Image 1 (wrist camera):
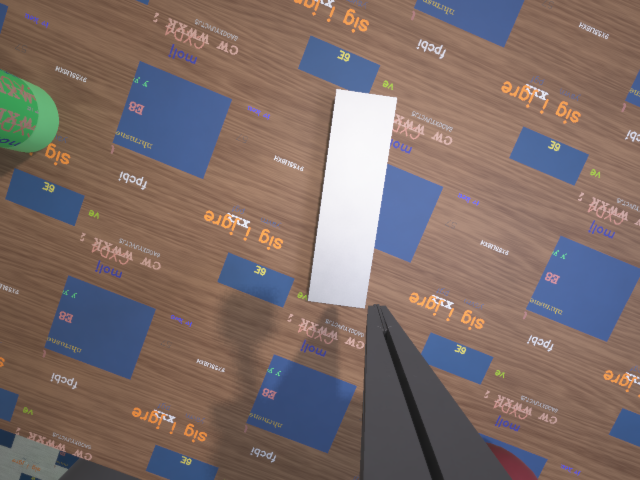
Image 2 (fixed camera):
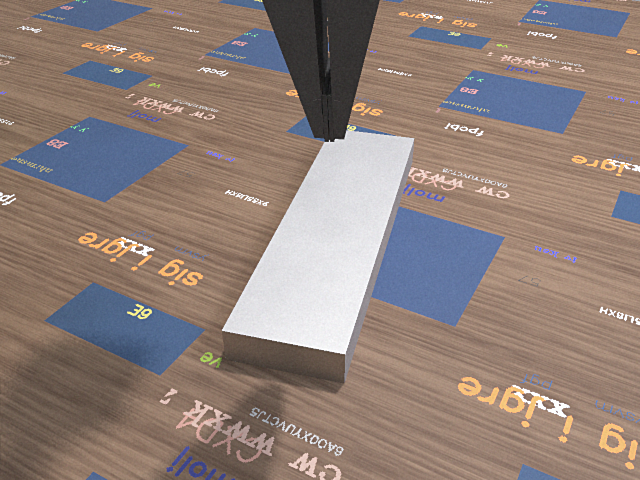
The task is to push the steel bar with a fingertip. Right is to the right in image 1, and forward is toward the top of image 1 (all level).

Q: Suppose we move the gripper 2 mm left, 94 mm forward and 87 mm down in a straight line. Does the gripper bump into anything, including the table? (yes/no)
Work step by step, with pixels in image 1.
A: Path of the gripper's tip: [374, 315] to [351, 152]
Height above the table: 83 mm to -4 mm
After 100 mm, a finger hits the steel bar at [352, 186].
Answer: yes
